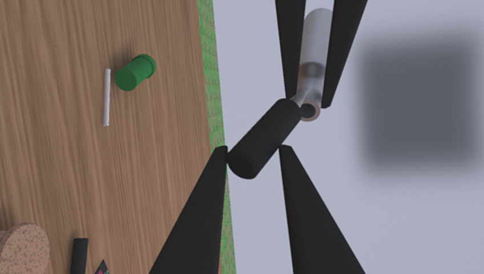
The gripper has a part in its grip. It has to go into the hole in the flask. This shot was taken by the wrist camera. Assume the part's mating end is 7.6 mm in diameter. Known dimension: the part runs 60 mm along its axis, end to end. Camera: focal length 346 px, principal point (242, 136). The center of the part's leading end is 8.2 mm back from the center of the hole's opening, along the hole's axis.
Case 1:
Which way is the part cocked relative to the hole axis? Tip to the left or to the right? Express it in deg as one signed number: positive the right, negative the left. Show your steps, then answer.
Tip at (307, 88)
50 mm back along its center line: (254, 150)
If it were straight, that would be at (294, 160)
The difference has a component of 41.6 px to the left
At about 2.76 px/mm, that's 41.6 / 2.76 = 15.1 mm
Its back end leans asin(15.1 / 50) = 18° that way, so its tip points to the right
=> 18

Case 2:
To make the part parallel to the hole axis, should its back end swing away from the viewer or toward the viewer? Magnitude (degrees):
1° toward

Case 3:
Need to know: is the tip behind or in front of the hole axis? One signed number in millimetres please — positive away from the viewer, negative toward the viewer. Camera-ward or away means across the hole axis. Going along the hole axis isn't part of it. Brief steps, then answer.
Tip at (307, 88), hole at (306, 110)
Gap along the axis ≈ 8.2 mm
Pushed straight in, it lands at (309, 80)
Its miss has a component of 30.8 px toward the viewer
Scale that way ≈ 1.72 px/mm
Offset = 30.8 / 1.72 = 17.9 mm
=> -17.9
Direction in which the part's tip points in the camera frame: [0.52, -0.55, 0.66]
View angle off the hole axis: 34°
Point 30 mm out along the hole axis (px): (300, 148)
